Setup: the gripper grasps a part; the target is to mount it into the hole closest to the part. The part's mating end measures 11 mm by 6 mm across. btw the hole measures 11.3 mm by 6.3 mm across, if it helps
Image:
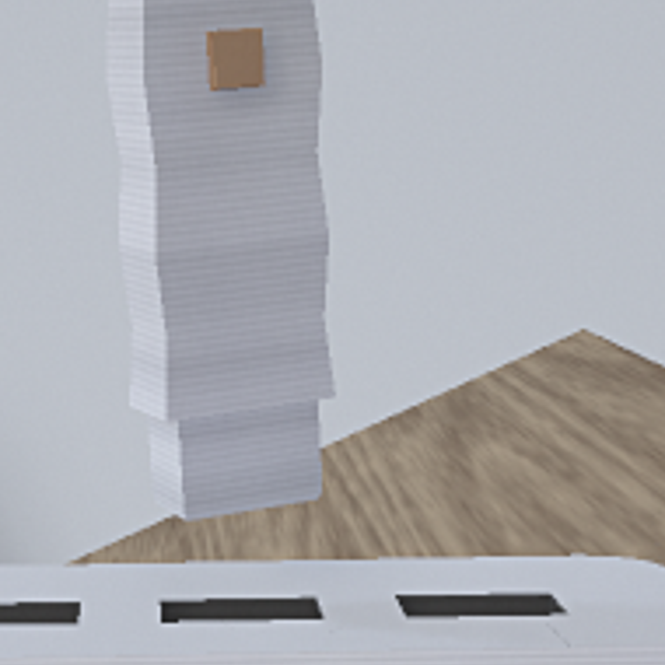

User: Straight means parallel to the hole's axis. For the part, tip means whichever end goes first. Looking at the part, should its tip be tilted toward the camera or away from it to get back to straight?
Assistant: toward
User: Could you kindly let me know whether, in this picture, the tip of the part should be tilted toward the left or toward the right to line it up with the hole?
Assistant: The tip should be tilted toward the left.
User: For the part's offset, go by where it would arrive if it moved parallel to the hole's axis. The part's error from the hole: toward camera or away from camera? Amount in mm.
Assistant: Away from camera, 3.8 mm.
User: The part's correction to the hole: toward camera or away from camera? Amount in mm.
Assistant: Toward camera, 3.8 mm.
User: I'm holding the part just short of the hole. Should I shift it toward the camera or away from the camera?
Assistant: I should shift it toward the camera.
